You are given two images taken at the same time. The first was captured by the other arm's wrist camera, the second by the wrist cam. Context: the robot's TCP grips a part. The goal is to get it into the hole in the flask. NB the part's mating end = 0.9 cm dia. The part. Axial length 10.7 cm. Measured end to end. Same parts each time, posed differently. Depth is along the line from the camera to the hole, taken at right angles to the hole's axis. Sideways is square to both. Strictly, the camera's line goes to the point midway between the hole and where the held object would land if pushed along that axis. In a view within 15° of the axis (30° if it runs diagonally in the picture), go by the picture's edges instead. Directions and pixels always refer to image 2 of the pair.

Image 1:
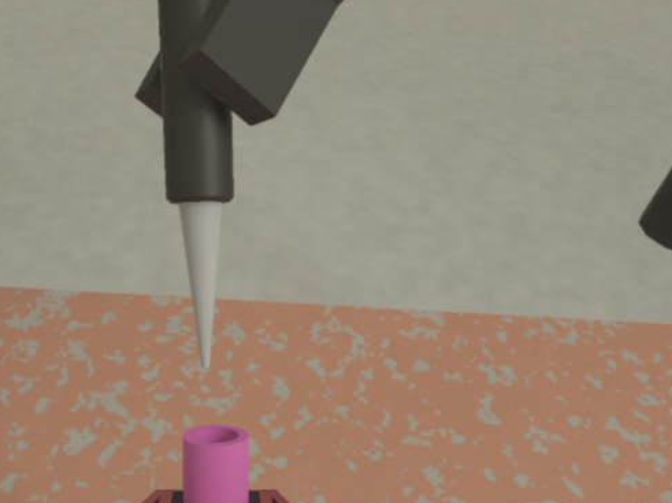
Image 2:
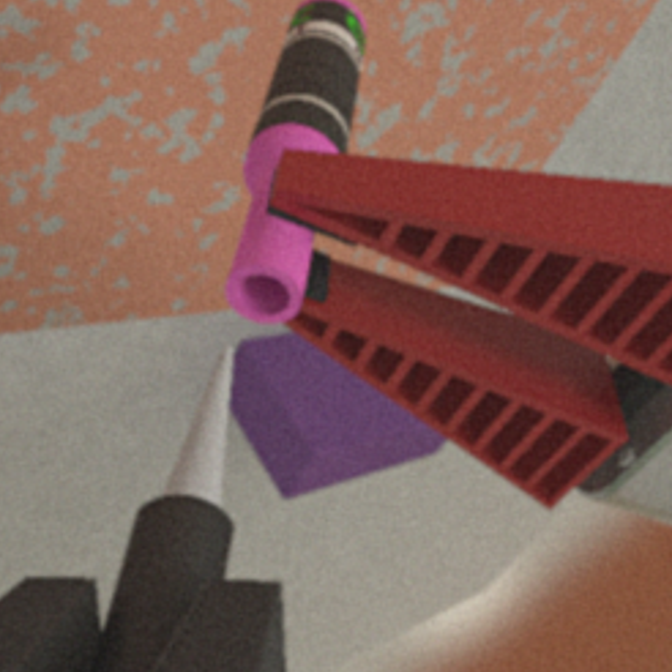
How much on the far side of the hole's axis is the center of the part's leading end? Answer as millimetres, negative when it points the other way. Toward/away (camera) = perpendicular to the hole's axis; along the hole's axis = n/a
2

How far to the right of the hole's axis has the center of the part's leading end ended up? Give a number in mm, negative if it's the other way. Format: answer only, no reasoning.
-4

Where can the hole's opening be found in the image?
(263, 295)

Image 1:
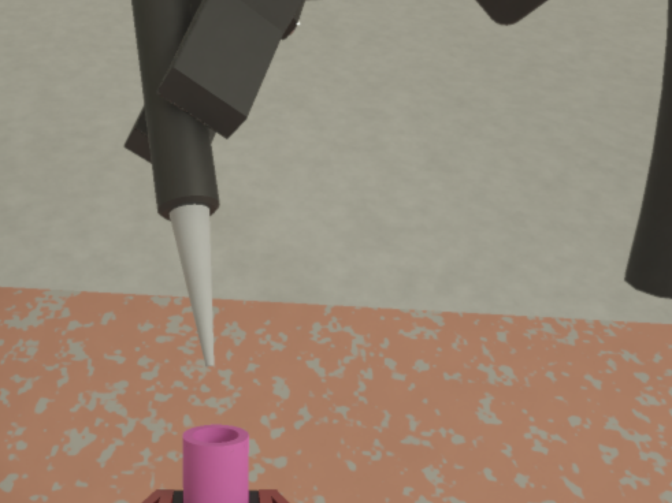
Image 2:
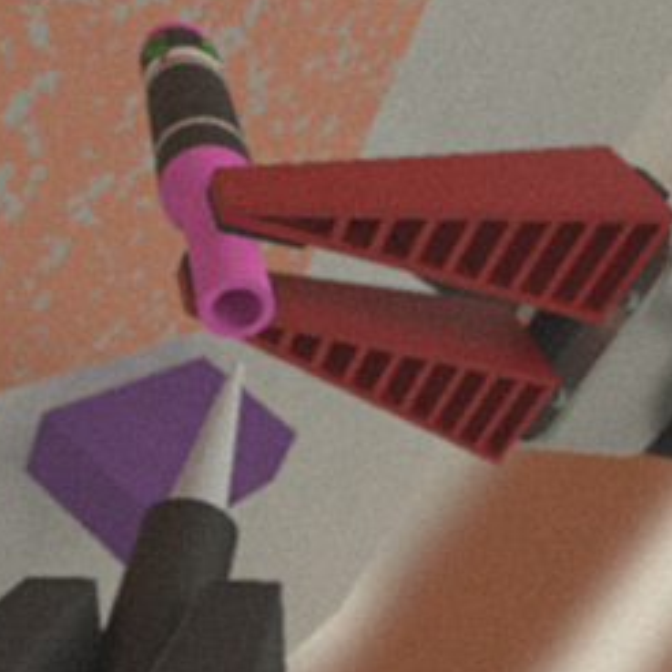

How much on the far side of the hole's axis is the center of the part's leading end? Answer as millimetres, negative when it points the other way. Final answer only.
0

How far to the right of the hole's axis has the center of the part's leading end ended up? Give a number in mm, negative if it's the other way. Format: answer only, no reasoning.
-2

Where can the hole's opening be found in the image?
(237, 309)

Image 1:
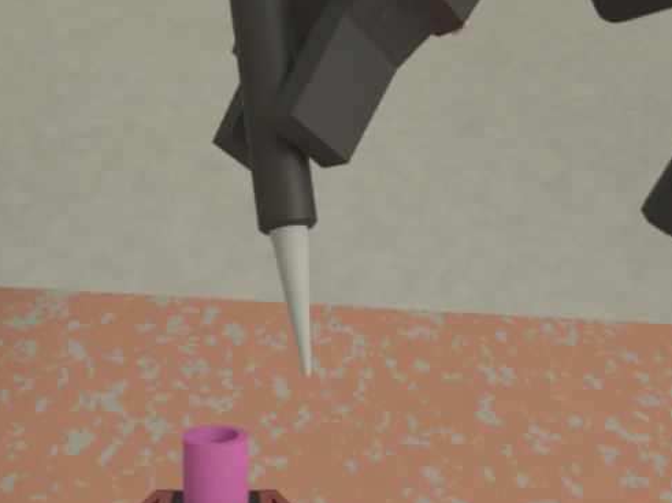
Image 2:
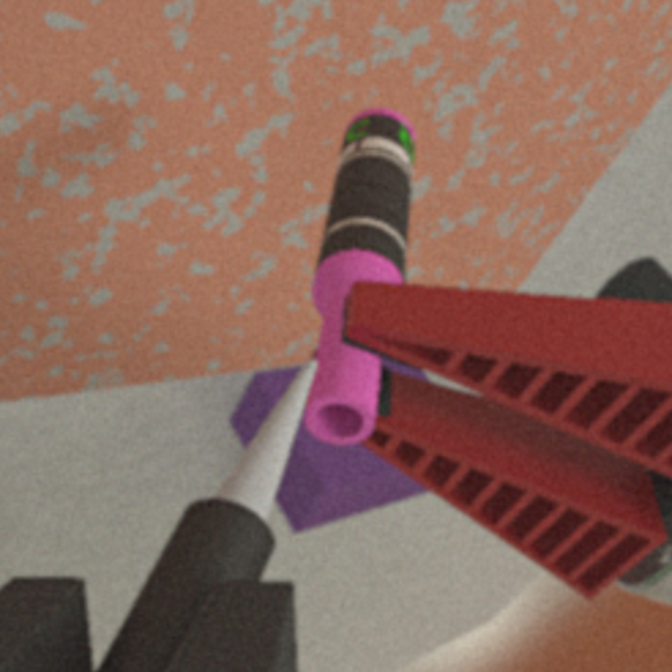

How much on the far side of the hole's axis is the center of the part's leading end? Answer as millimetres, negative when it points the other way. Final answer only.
-24

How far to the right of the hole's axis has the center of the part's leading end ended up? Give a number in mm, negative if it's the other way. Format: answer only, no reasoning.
-7

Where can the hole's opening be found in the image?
(339, 421)

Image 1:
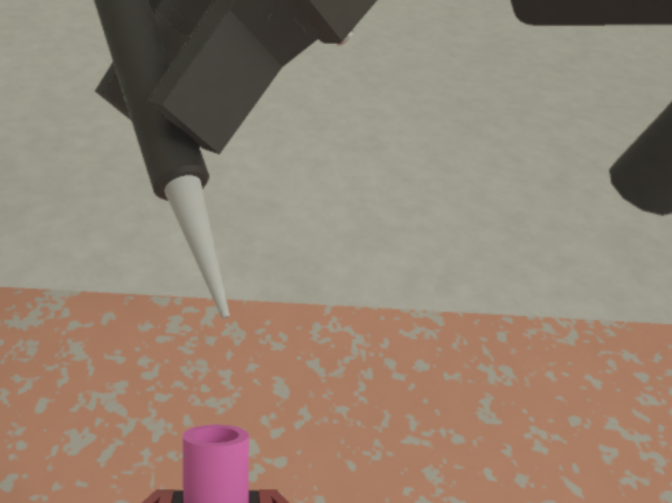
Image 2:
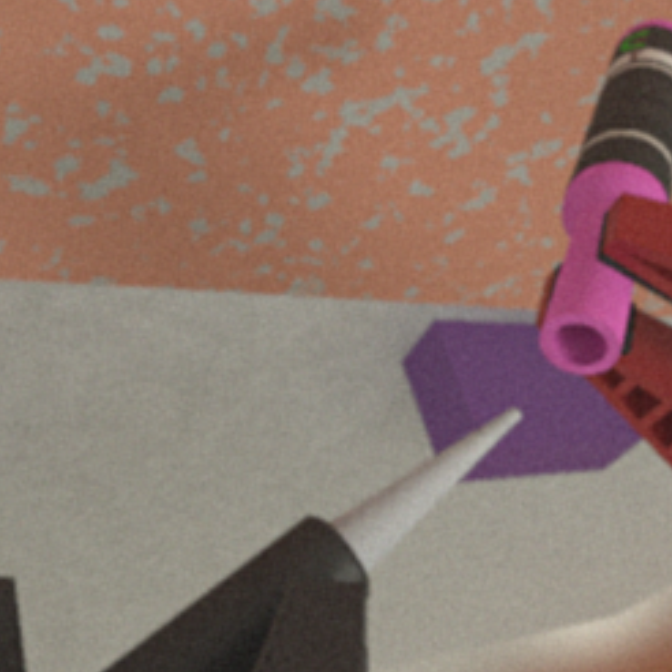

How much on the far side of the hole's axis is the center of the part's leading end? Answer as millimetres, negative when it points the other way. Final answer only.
-5

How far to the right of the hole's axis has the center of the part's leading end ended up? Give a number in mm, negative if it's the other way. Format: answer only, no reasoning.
-7

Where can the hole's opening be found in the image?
(579, 345)

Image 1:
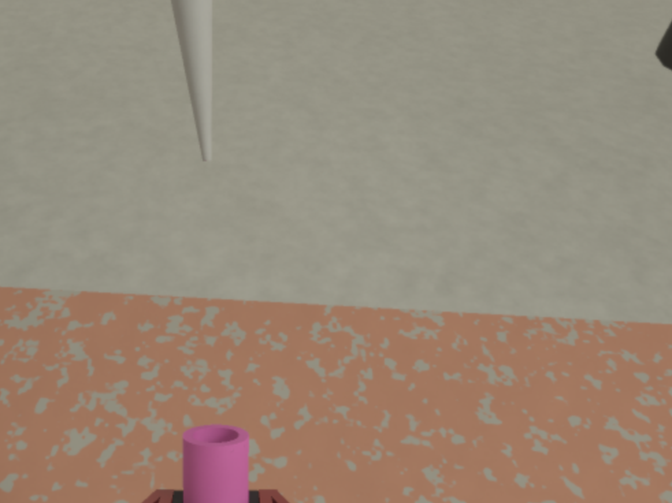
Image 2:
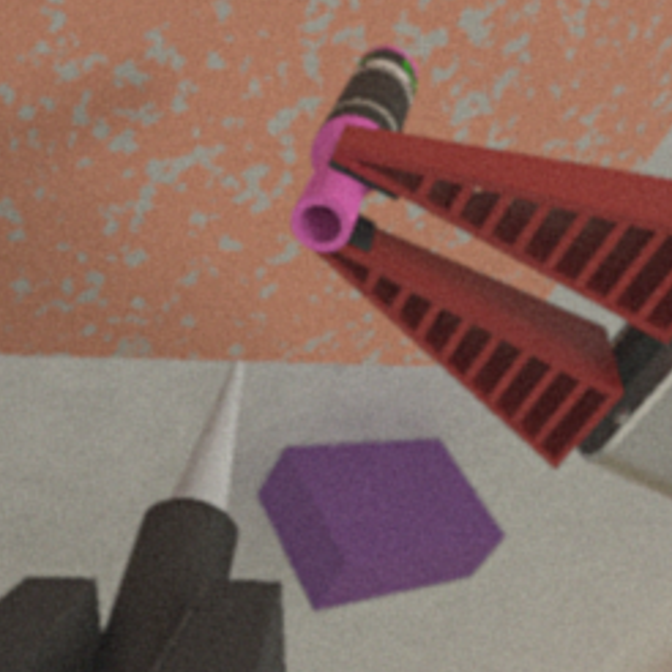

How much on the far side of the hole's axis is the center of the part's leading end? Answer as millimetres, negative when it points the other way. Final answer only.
2

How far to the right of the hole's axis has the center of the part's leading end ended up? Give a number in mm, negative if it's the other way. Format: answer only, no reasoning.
-3

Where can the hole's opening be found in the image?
(320, 224)
